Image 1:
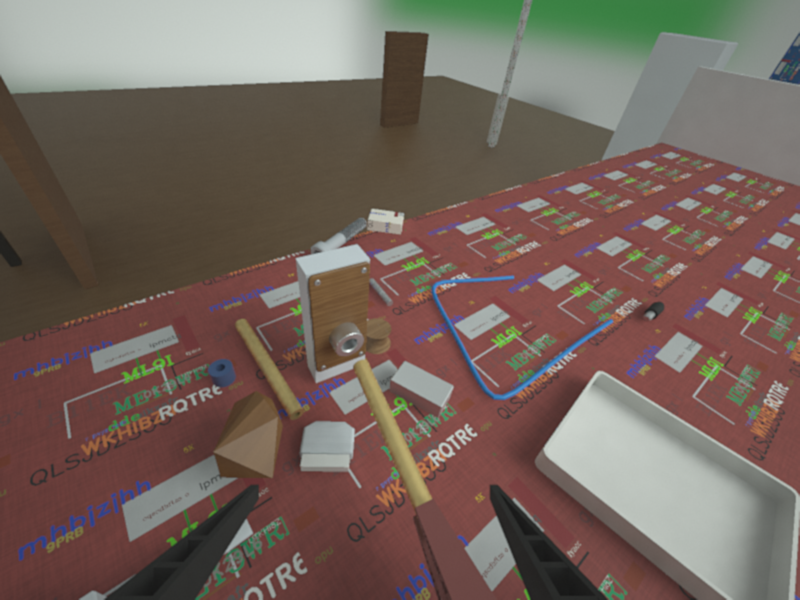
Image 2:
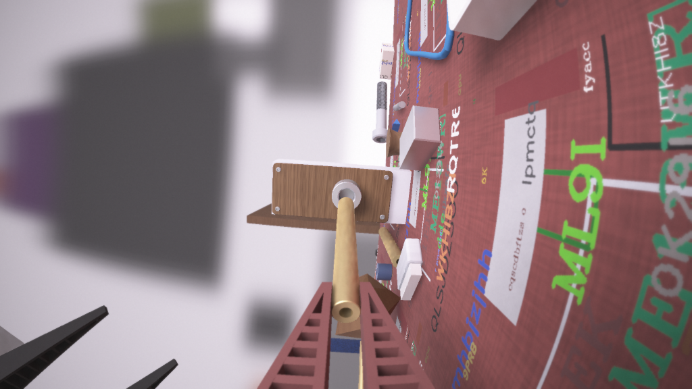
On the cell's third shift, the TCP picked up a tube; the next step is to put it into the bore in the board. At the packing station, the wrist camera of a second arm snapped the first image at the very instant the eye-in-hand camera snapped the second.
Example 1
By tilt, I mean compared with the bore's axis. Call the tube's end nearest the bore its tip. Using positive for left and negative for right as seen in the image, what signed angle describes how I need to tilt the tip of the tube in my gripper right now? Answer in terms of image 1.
6°
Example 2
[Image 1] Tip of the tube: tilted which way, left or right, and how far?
6° to the right
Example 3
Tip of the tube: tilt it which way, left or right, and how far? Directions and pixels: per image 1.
6° to the left
